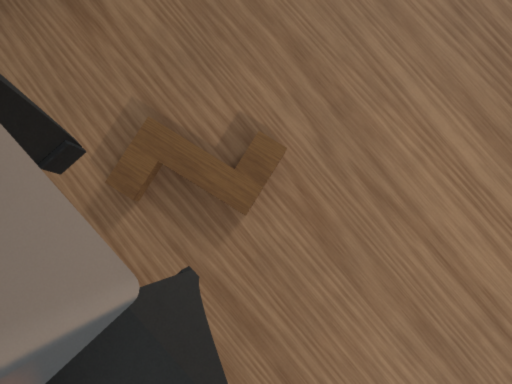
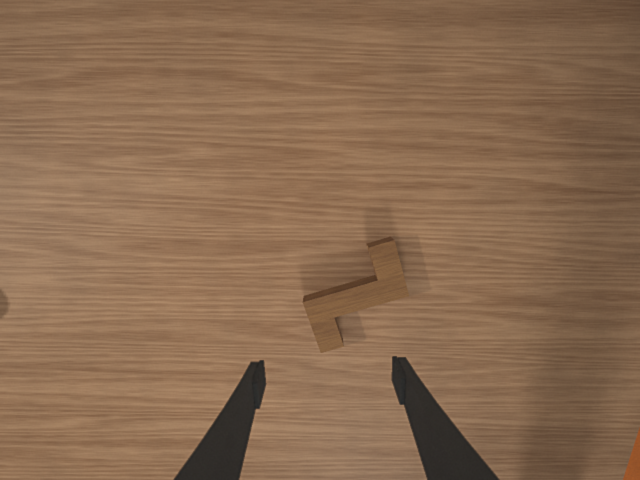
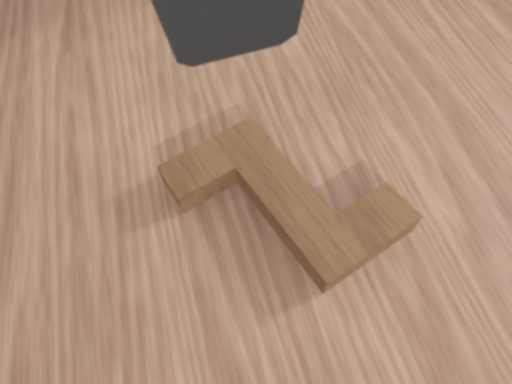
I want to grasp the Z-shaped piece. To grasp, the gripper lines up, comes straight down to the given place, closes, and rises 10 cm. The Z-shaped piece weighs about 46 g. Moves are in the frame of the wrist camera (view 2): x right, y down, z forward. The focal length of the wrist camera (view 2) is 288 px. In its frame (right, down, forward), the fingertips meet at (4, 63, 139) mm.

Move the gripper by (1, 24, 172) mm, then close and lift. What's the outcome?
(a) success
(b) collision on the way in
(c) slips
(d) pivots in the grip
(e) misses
a

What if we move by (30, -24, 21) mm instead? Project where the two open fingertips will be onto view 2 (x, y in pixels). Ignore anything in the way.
(326, 312) and (436, 309)

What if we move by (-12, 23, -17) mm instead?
(229, 443) and (372, 439)

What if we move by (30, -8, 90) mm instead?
(324, 310) and (400, 308)

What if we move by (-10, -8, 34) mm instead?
(259, 332) and (361, 329)
